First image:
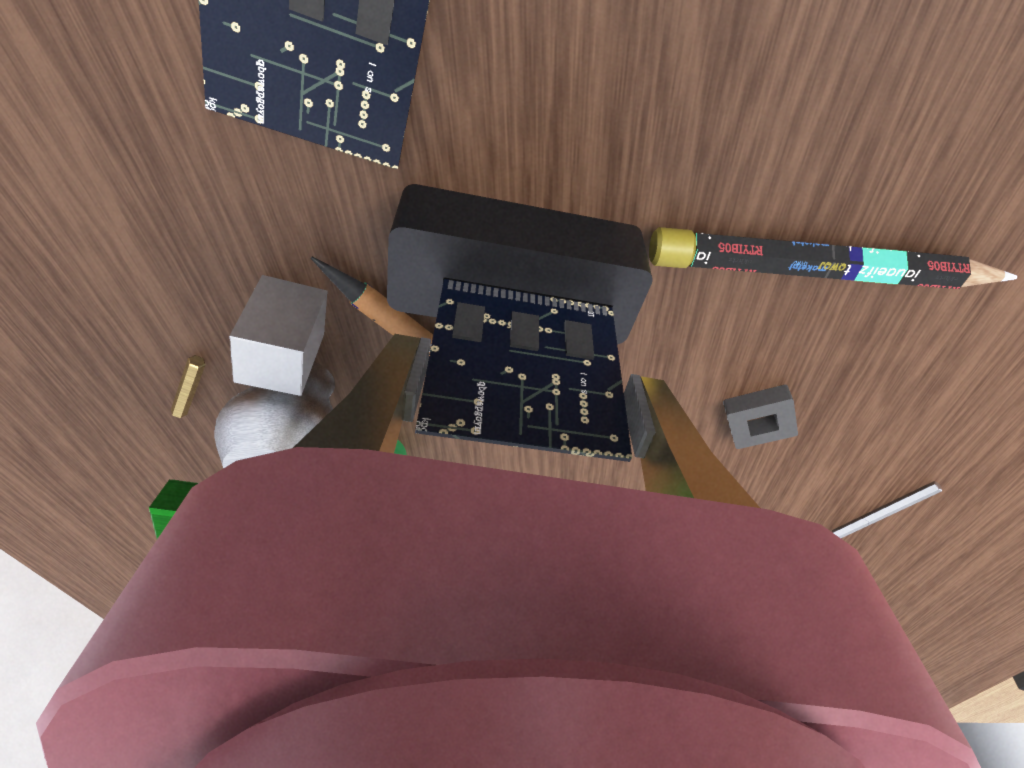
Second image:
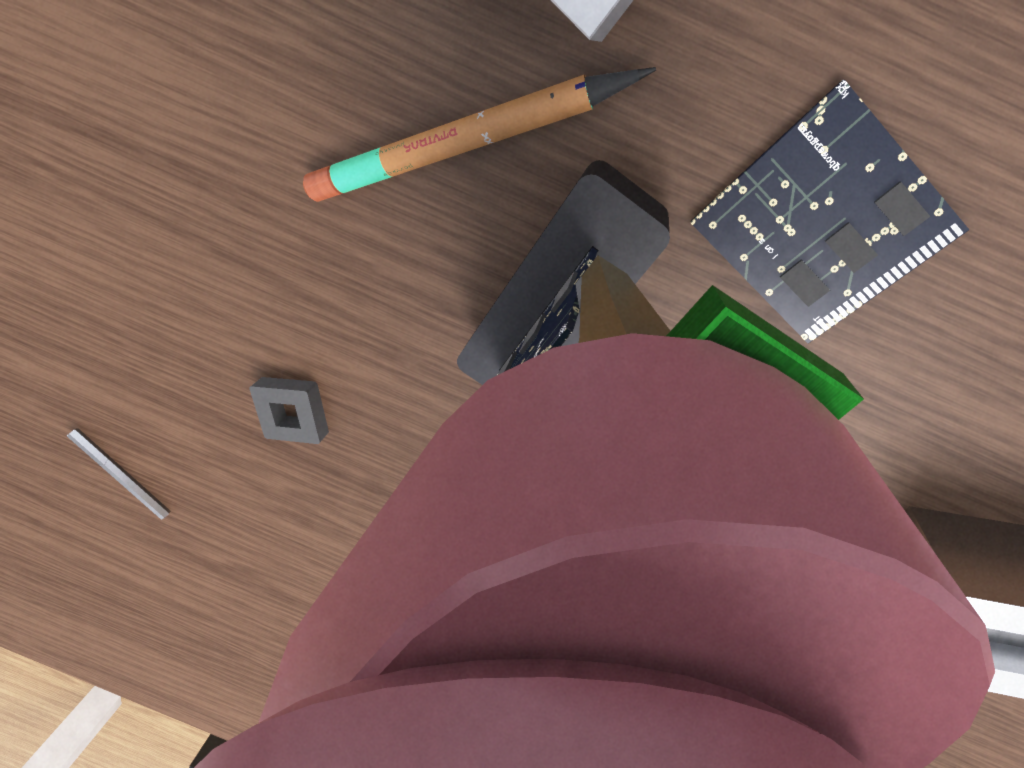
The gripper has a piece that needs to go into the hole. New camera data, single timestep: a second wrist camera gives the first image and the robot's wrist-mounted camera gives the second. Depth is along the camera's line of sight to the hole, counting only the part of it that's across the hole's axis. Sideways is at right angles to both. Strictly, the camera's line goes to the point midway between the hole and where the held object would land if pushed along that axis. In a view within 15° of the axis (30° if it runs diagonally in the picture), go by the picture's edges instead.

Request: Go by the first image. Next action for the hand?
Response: It's lined up and straight, so push it straight in.
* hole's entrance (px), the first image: (529, 294)
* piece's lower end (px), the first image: (529, 295)
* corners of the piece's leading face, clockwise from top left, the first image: (445, 278), (611, 307), (609, 311), (444, 283)
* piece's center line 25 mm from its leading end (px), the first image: (527, 360)
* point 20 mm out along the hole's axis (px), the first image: (528, 345)
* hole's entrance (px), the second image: (545, 314)
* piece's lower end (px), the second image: (544, 315)
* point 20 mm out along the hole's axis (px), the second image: (531, 346)
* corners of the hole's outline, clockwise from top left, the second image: (592, 245), (598, 250), (504, 373), (498, 370)
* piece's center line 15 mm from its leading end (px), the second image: (535, 337)
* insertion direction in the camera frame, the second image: [0.19, -0.50, 0.85]
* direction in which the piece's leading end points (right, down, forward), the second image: [0.19, -0.49, 0.85]
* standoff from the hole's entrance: 0.3 mm
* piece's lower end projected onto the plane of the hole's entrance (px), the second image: (545, 314)
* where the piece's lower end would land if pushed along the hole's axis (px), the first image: (529, 294)
